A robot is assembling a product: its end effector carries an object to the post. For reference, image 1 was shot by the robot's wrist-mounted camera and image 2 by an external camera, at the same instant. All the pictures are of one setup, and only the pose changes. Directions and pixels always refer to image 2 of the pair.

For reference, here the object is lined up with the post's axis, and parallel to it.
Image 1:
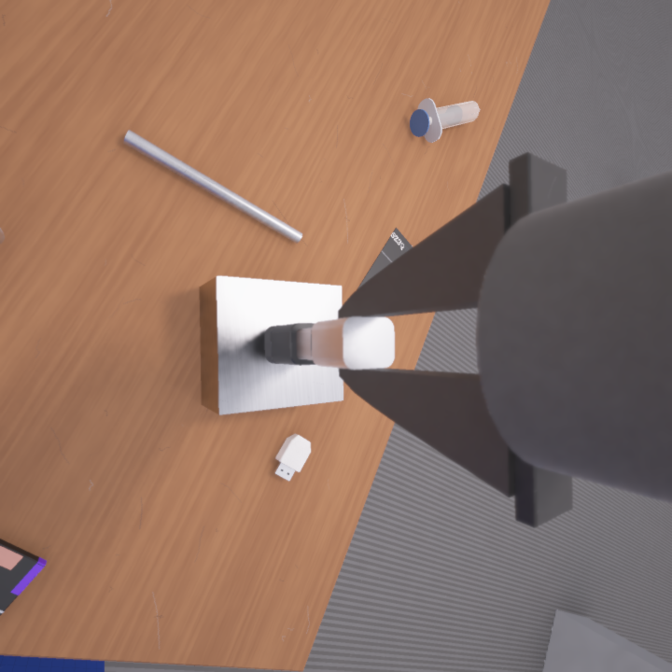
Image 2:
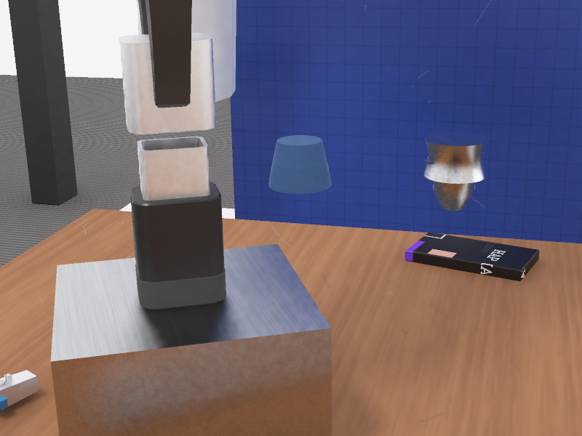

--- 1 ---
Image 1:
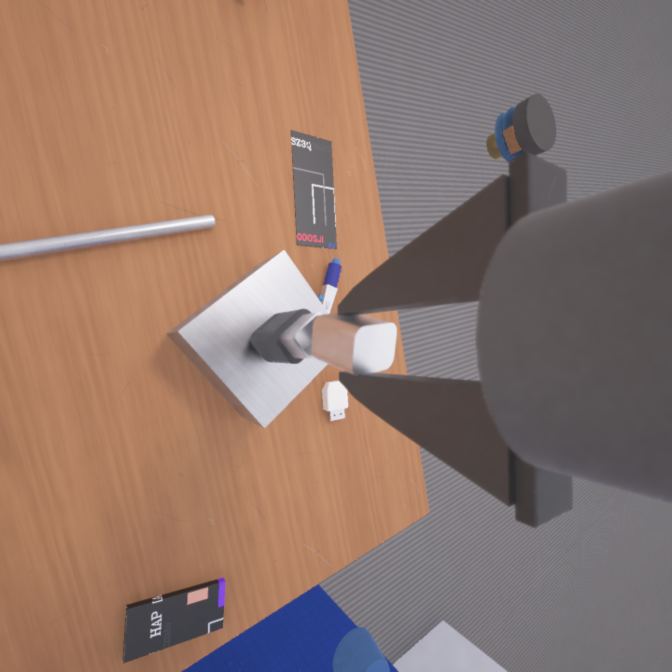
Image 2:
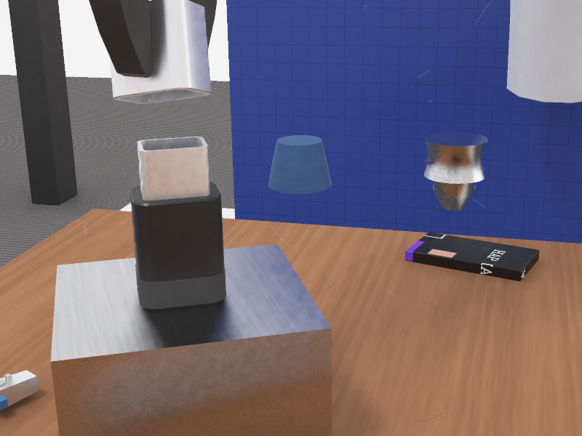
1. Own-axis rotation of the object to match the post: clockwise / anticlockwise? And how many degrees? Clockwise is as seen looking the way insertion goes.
34° anticlockwise
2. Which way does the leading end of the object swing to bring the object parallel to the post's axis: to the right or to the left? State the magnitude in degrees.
1° left
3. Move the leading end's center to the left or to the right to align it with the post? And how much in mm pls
2.0 mm right
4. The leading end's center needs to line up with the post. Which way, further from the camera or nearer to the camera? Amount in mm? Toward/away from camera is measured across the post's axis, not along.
1.8 mm nearer
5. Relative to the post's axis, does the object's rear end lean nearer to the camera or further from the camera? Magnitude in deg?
18° further
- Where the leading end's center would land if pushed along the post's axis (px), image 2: (165, 142)
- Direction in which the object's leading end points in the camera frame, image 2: [0.08, 1.00, 0.01]

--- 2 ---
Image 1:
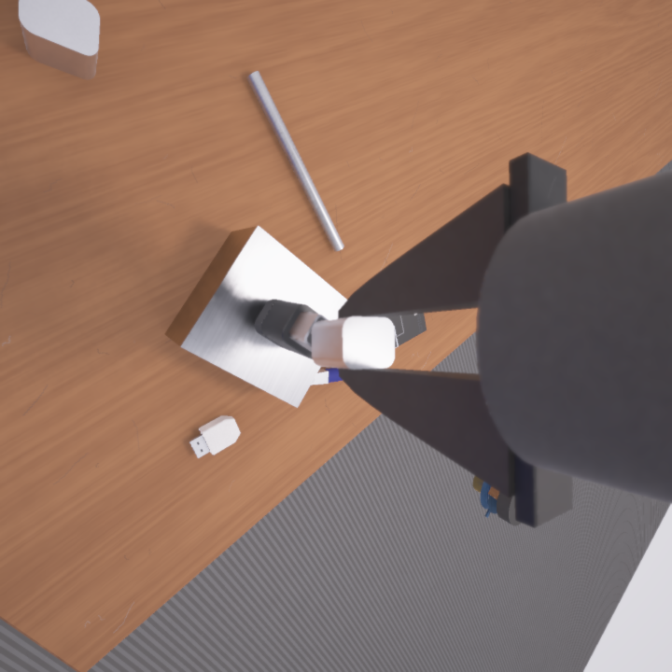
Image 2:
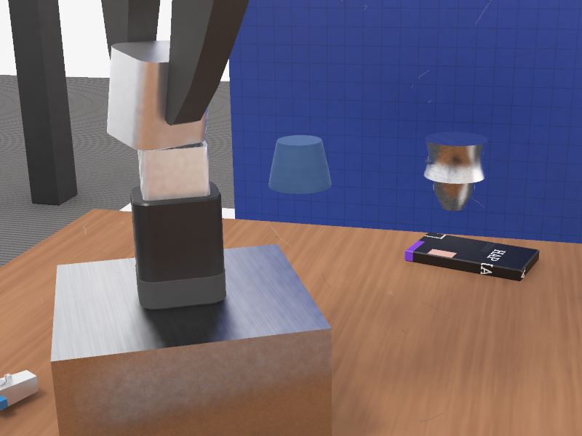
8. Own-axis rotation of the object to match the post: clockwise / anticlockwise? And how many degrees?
30° clockwise
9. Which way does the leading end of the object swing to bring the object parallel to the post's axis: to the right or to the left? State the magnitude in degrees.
8° right
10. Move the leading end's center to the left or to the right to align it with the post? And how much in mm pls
4.9 mm right
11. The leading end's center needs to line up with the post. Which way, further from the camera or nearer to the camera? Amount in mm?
0.2 mm further
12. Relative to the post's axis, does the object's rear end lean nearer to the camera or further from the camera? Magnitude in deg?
7° nearer
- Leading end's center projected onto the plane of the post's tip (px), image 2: (157, 144)
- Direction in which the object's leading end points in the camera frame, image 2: [-0.14, 0.90, 0.41]

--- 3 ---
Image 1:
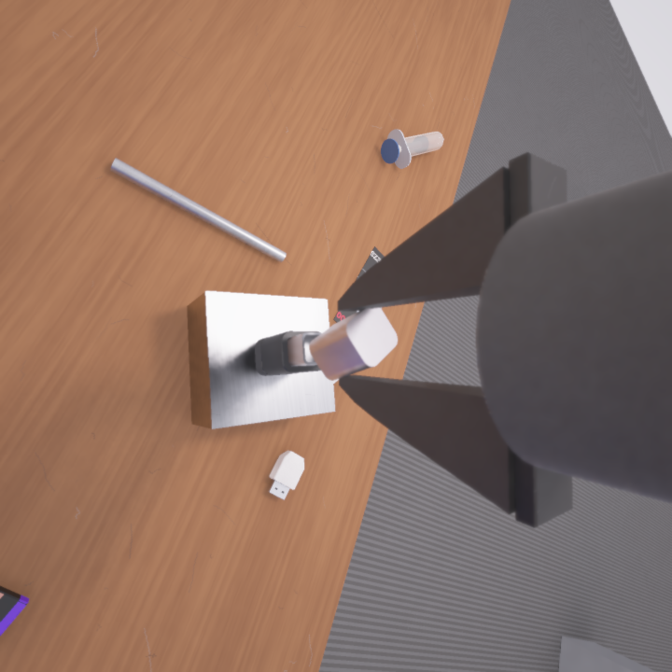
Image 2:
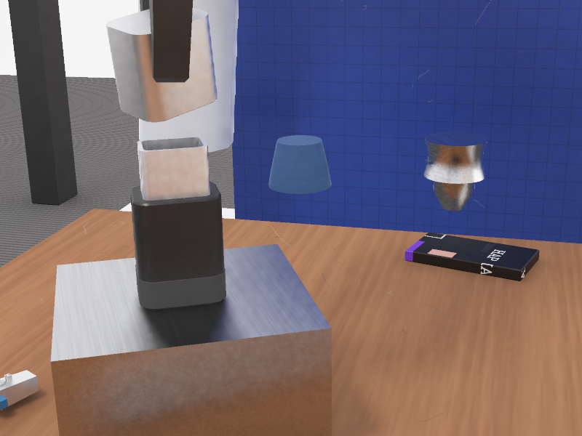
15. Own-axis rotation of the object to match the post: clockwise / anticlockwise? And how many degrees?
29° clockwise
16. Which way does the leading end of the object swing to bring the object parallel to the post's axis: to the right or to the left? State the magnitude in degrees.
4° left
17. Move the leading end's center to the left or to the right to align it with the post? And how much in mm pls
0.1 mm right
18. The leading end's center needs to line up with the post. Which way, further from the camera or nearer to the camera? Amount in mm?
3.0 mm nearer
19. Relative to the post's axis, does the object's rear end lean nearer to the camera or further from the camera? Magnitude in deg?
11° nearer
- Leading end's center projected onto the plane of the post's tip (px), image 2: (171, 141)
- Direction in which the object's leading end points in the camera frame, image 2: [0.06, 0.87, 0.49]

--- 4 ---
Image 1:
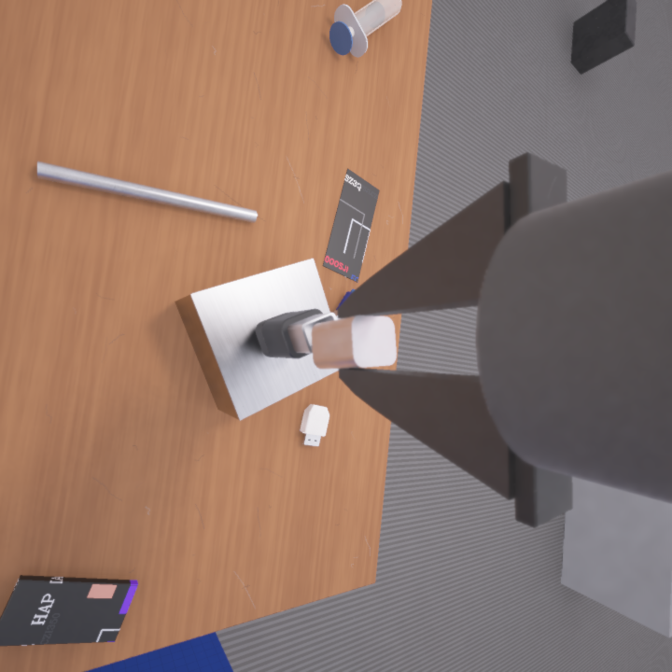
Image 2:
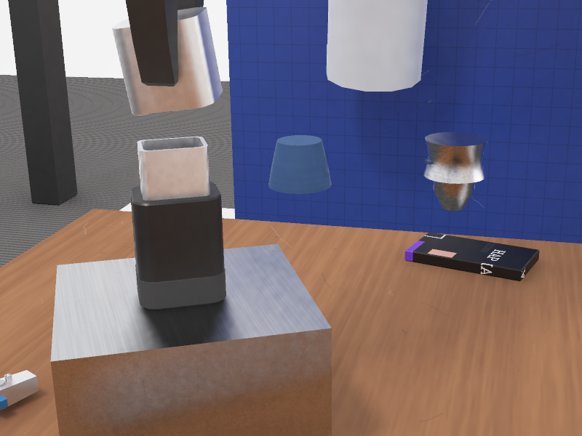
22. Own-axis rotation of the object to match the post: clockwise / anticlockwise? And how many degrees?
20° anticlockwise
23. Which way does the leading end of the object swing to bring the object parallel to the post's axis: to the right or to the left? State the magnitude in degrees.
8° left
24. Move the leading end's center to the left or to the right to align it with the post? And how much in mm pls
2.8 mm left
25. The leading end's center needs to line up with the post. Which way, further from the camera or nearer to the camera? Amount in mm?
6.4 mm nearer
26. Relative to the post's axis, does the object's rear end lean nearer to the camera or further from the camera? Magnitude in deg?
3° nearer
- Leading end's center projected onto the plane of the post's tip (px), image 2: (180, 138)
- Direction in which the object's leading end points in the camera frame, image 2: [0.16, 0.91, 0.37]

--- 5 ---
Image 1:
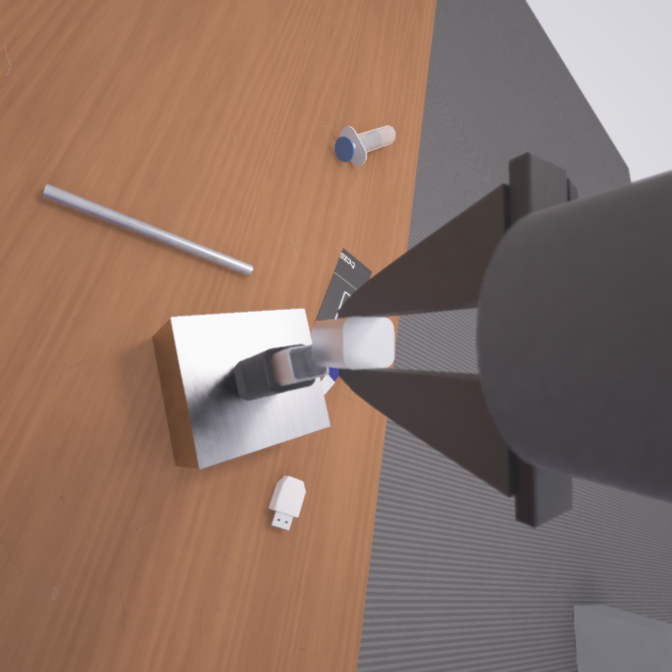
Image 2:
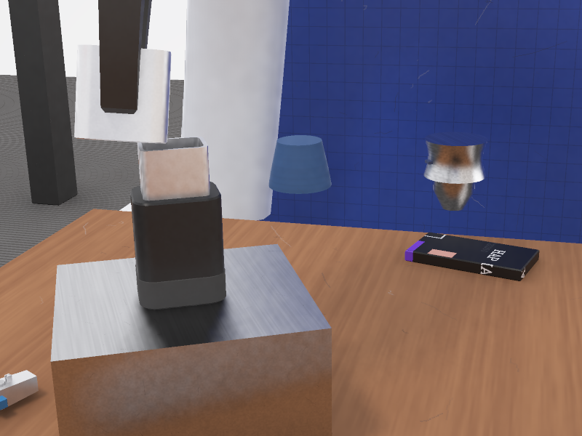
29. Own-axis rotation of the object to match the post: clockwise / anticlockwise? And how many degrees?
6° anticlockwise
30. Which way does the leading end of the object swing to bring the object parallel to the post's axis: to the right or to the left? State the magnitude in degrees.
7° right
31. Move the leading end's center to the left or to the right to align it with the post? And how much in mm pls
15.8 mm right
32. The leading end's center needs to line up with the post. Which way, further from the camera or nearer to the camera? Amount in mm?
7.4 mm further
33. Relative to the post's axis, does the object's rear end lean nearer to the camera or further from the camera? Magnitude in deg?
11° further
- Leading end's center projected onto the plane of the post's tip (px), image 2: (123, 151)
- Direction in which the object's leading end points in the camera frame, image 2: [-0.06, 0.99, 0.11]
